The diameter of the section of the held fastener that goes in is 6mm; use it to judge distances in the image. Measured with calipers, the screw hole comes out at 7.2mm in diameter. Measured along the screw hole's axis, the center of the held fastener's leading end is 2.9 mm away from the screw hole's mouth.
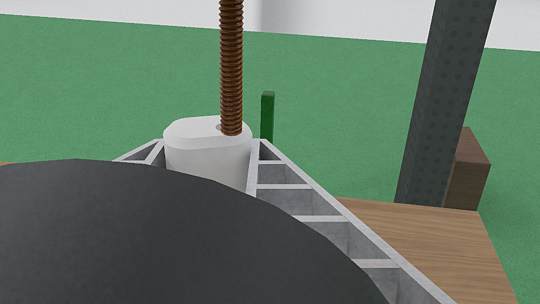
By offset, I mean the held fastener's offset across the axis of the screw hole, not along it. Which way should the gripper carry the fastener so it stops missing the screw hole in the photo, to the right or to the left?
It should carry it to the left.

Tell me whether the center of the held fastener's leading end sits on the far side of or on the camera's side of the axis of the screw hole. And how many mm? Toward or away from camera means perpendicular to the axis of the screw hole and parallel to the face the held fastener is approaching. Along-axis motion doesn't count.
camera's side, 9.8 mm

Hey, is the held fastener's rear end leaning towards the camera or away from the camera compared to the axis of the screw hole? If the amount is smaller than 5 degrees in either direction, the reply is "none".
none

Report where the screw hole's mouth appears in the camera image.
[227, 126]

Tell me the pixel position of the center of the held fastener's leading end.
[231, 131]

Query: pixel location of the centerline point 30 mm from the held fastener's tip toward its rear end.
[231, 18]

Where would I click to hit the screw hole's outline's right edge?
[240, 126]

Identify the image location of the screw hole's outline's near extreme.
[227, 131]

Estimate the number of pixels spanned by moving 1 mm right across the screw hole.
3.5

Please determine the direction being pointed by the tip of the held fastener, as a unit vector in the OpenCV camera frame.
[-0.04, 0.86, 0.51]

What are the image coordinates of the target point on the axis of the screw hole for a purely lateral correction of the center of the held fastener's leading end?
[227, 117]

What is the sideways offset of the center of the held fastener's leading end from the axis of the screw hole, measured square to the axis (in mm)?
9.8 mm
